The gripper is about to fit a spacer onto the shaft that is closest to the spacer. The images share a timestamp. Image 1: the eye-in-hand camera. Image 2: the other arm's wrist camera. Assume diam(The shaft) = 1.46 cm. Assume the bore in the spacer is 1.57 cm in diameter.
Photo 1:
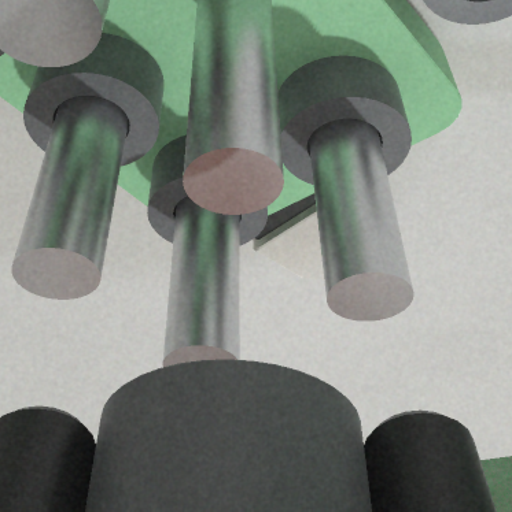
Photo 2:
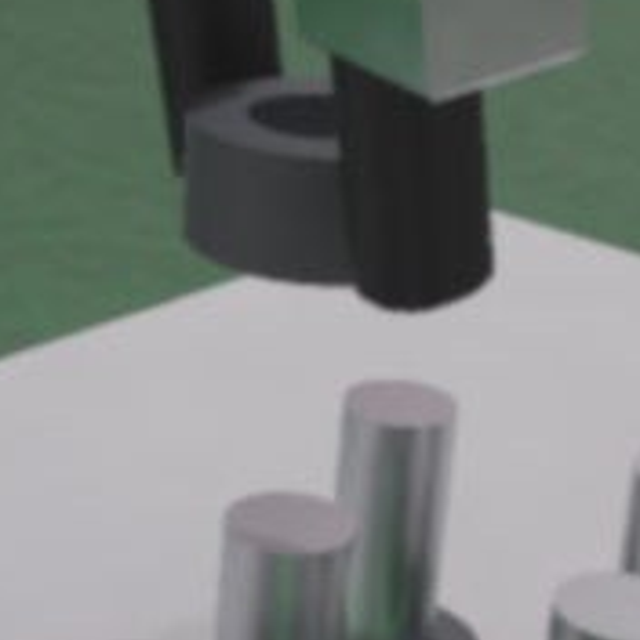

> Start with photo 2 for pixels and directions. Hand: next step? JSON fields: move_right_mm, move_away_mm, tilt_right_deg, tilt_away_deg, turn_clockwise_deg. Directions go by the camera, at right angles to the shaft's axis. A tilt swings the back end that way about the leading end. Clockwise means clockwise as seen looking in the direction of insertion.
{"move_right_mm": -0.3, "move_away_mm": 0.0, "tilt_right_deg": 0, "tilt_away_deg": 1, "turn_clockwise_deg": 0}
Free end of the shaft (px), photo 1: (233, 182)
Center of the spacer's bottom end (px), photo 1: (230, 426)
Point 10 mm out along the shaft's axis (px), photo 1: (233, 241)
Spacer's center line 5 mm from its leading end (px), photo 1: (229, 478)
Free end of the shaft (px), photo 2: (289, 522)
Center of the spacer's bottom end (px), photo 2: (315, 238)
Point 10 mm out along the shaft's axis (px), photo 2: (296, 439)
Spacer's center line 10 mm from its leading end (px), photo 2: (321, 145)
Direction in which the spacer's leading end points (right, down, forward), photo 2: [-0.05, 0.92, 0.39]
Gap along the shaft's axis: 33.1 mm
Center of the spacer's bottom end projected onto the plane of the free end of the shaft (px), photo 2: (292, 522)
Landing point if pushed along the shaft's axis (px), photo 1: (232, 184)
